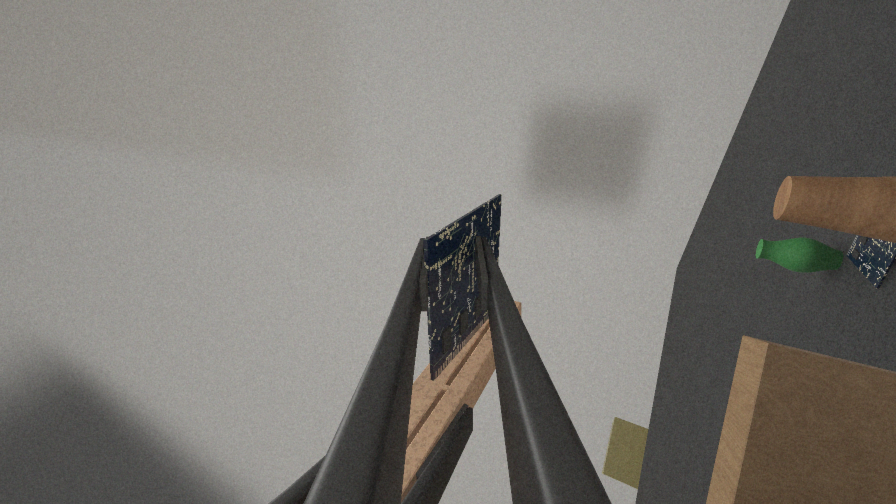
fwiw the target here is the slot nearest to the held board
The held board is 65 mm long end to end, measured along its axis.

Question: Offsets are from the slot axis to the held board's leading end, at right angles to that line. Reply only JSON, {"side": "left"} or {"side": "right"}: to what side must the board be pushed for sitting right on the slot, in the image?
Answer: {"side": "right"}

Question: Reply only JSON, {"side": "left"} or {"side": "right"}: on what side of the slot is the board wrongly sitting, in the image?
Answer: {"side": "left"}

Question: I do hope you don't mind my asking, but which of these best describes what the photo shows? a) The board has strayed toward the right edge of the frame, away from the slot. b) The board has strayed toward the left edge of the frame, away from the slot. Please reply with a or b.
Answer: b

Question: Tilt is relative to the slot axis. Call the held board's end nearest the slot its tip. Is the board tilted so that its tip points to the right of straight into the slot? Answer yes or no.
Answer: no

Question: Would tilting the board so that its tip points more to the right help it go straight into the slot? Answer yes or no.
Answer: yes

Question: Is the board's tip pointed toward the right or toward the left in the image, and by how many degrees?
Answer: Toward the left, 3°

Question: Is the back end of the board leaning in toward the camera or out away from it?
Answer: toward

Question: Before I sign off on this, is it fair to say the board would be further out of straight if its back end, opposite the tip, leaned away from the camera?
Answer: No

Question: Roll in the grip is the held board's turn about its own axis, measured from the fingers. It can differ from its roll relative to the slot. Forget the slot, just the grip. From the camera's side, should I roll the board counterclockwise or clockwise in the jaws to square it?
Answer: counterclockwise

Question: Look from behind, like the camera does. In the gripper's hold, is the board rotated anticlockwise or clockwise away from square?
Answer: It's rotated clockwise by 32 degrees.

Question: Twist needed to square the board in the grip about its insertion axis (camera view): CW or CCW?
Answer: CCW

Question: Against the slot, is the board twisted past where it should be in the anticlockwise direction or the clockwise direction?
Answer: clockwise

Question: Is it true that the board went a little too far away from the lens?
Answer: No

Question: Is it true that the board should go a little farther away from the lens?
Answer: Yes
